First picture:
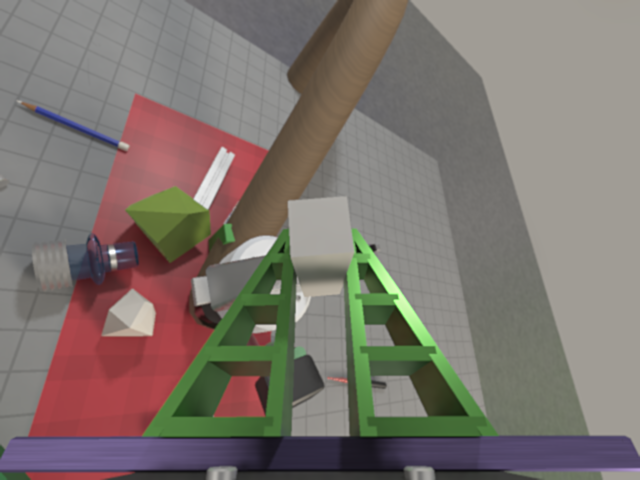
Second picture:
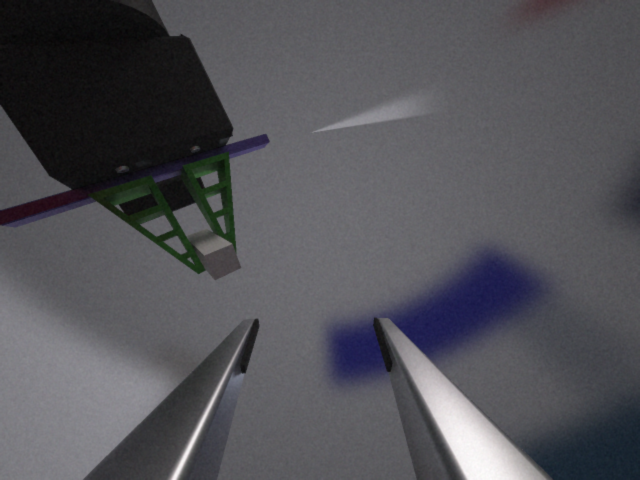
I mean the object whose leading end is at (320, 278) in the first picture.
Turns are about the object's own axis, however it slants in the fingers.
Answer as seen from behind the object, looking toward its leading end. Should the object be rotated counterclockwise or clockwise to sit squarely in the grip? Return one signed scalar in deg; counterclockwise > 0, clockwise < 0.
-5
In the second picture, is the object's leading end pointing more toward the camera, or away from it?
toward
